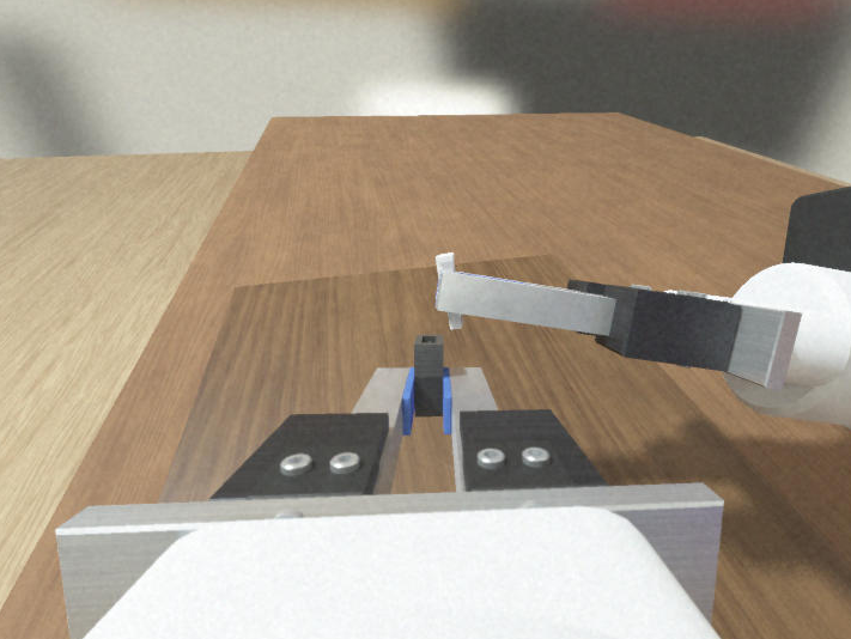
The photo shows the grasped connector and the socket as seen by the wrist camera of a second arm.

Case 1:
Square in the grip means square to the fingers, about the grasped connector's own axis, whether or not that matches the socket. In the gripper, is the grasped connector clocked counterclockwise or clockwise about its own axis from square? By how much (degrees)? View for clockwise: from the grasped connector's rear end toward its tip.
clockwise, 5.8 deg
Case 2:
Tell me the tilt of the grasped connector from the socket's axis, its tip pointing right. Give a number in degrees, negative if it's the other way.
9.3
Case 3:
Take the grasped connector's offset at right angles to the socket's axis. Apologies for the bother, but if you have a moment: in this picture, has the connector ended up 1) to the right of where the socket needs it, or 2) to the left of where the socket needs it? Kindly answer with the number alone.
1
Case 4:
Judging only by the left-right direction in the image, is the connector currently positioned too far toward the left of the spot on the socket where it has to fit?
No
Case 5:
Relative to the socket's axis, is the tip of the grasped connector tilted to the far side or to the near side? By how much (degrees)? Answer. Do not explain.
far side, 3.7 deg
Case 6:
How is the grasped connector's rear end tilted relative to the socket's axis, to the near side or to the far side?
near side
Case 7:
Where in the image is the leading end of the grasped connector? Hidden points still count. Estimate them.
(457, 325)
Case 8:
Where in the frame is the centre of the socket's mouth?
(429, 339)
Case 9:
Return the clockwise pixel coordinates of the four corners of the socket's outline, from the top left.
(422, 336), (436, 336), (436, 343), (421, 343)
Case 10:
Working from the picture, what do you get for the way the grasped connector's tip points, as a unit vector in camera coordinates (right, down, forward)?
[0.14, 0.96, 0.23]
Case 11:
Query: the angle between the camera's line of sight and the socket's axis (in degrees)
78.0 deg
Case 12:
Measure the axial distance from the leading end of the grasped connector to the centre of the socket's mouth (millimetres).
4.6 mm
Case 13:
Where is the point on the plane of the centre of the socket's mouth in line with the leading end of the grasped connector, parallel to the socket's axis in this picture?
(456, 337)
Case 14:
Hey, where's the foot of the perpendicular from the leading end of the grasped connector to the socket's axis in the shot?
(429, 326)
